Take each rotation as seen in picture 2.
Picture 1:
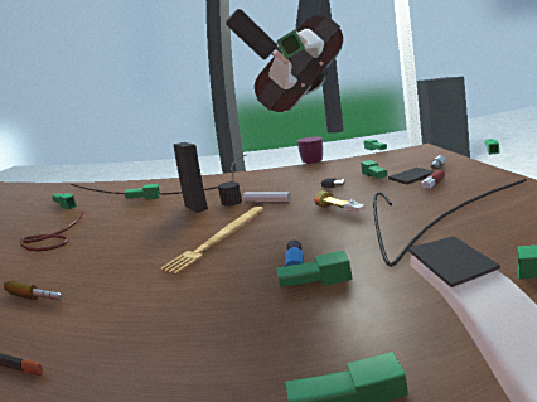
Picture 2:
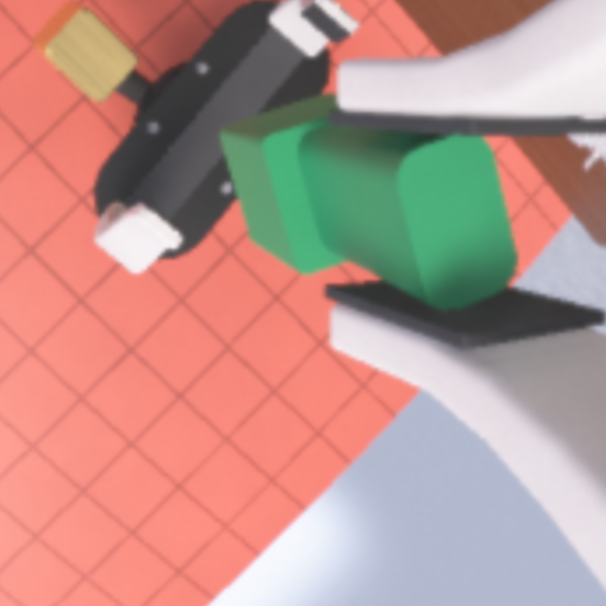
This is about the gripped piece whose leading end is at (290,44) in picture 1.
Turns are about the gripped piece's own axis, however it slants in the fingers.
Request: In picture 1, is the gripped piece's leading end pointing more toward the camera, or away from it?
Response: Toward

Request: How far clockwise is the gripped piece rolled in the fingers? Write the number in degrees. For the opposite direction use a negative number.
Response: -18

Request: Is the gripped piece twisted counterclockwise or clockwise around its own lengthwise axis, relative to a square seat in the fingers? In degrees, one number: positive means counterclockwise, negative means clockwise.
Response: 18
